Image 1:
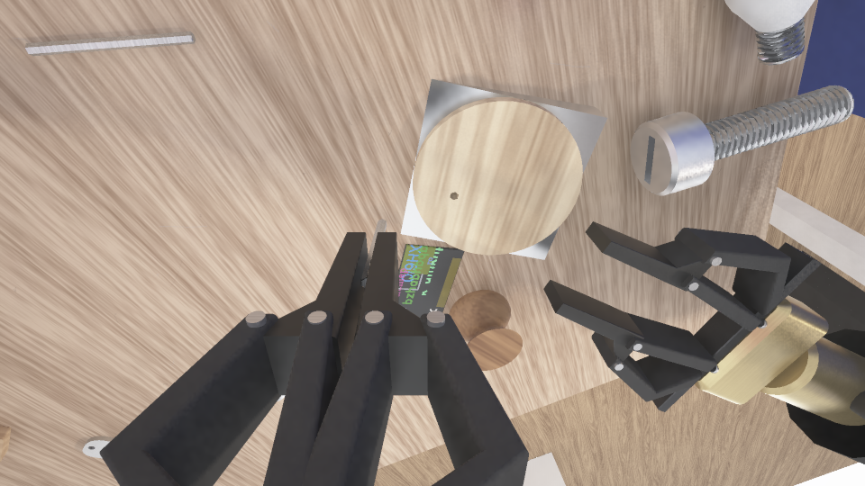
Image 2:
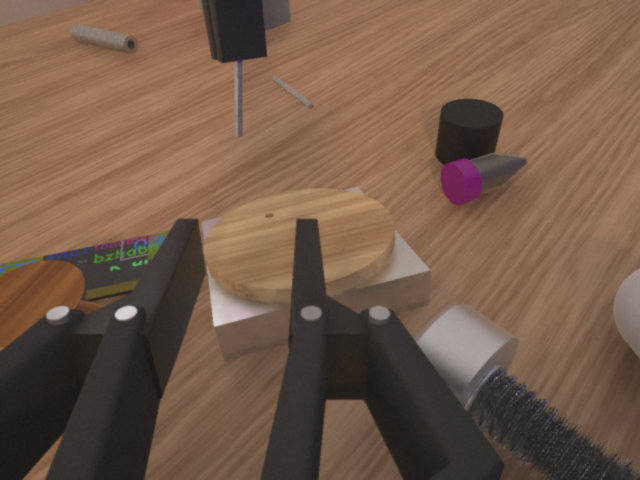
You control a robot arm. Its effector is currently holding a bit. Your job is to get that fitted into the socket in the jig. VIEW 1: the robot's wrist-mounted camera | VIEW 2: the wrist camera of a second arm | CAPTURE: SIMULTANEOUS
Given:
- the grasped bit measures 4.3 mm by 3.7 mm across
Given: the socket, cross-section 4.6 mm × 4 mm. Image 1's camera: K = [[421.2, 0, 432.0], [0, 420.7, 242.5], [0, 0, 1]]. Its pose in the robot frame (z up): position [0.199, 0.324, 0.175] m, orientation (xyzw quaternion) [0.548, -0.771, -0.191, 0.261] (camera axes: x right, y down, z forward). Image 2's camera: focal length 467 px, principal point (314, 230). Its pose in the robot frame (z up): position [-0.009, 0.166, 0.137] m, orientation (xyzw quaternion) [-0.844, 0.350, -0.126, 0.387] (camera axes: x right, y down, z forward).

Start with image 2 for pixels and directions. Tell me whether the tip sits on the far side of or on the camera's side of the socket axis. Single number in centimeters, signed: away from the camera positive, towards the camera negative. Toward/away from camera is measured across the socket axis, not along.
3.19

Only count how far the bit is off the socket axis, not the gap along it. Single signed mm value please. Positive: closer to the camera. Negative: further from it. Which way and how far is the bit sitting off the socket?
-31.9

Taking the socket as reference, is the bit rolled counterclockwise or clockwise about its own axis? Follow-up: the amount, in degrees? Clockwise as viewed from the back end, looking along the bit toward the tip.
Can't tell exactly from this view: somewhere between 1° clockwise and 28° counterclockwise. I'd look again from closer, or from another side.

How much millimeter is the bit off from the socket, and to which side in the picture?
7.1 mm to the left

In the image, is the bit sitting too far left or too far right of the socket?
Left

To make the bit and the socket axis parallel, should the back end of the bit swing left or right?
left

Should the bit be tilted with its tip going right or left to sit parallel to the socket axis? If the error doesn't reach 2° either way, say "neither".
right

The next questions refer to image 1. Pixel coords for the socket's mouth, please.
(454, 196)

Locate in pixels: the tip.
(382, 223)

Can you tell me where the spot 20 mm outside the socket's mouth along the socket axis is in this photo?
(455, 216)

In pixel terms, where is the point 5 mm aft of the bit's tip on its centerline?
(381, 227)

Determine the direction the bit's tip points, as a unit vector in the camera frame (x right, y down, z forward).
[-0.02, -0.39, 0.92]

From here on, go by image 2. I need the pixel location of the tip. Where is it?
(238, 136)

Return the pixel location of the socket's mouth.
(269, 215)

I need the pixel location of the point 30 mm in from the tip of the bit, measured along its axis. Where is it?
(238, 72)

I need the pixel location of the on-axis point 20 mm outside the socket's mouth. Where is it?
(262, 176)

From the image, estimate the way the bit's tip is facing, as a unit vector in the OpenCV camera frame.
[-0.07, 0.89, 0.45]

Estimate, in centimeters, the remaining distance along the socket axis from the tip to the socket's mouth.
2.99 cm

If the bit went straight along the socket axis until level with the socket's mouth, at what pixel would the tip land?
(250, 190)

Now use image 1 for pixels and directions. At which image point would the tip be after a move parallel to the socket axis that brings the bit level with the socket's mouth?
(388, 192)
